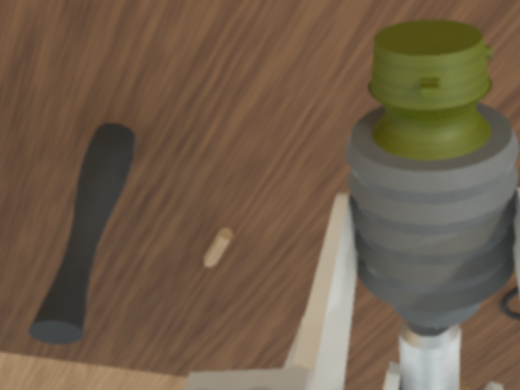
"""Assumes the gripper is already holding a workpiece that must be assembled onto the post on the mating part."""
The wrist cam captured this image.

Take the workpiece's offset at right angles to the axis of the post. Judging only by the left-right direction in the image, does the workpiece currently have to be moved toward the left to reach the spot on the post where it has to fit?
Yes
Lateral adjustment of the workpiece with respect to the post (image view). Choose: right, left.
Left
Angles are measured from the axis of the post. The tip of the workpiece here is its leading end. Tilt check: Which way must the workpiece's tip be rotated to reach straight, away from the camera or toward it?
The tip must be rotated 2° toward the camera.
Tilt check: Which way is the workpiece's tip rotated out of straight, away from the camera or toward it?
The tip is rotated 2° away from the camera.
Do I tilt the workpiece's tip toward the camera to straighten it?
Yes.
